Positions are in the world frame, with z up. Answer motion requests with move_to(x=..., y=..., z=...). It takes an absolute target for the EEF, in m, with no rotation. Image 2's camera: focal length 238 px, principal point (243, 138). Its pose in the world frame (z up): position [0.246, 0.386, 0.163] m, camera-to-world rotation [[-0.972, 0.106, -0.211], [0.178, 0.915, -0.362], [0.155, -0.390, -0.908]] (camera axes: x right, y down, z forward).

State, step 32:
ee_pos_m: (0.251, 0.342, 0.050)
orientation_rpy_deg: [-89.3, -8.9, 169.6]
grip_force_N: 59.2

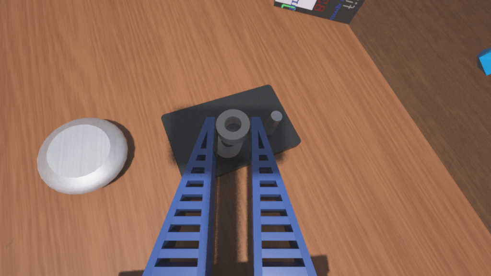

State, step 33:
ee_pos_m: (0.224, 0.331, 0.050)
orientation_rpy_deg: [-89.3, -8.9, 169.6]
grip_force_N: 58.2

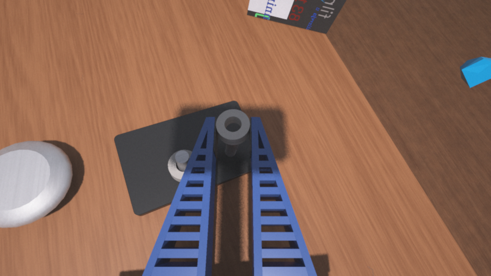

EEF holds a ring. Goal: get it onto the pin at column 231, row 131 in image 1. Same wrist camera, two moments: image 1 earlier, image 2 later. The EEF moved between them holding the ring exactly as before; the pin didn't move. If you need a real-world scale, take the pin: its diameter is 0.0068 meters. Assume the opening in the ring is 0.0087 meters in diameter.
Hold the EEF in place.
move_to(x=0.224, y=0.331, z=0.050)
